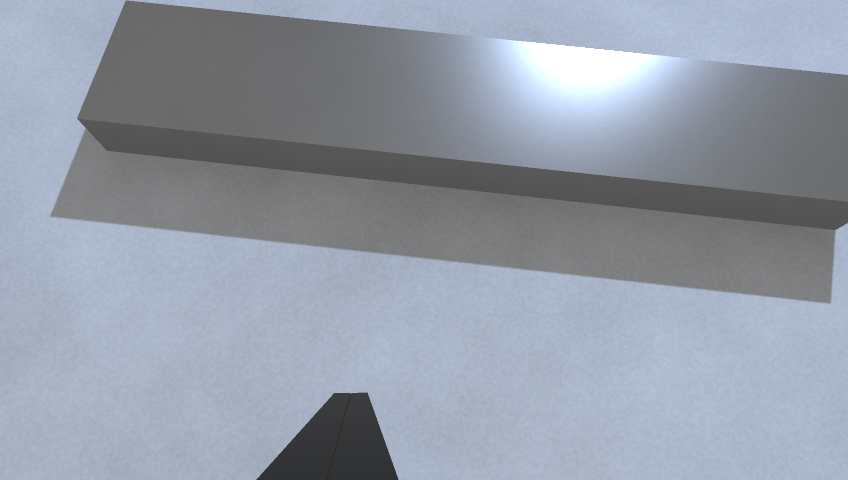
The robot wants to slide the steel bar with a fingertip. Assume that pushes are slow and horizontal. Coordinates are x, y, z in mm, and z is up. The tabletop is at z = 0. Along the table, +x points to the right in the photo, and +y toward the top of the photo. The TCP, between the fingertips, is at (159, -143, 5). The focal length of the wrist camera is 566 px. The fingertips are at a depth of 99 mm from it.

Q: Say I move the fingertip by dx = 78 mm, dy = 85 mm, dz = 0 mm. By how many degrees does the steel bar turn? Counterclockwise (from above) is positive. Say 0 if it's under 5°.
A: 26

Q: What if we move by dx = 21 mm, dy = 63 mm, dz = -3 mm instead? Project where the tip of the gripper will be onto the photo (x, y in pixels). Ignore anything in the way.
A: (460, 114)

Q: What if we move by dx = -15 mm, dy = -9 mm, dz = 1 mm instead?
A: (260, 463)

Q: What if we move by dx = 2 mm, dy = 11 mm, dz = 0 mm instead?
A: (368, 342)

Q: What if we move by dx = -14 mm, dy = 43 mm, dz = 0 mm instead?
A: (295, 187)
